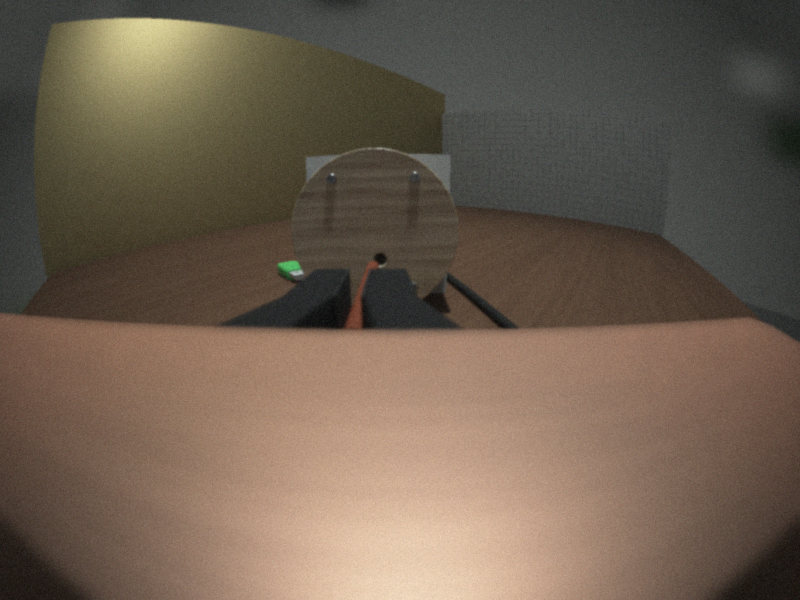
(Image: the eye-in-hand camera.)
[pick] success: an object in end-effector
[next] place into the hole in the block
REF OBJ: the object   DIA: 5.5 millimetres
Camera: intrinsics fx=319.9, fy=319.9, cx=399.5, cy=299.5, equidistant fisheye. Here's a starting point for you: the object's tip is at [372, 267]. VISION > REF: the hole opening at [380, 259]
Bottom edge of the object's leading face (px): [373, 273]
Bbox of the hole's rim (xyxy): [373, 253, 386, 265]
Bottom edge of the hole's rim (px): [380, 265]
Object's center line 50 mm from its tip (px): [361, 308]
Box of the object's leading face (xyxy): [366, 261, 379, 273]
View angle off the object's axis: 14.9°
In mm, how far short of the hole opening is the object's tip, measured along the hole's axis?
Can't tell exactly from nearly end-on: roughly 0 to 16 mm. A side view would help.
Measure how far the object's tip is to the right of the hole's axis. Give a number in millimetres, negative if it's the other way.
-3
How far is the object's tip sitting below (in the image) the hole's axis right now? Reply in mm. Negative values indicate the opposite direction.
2
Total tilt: 0.0°
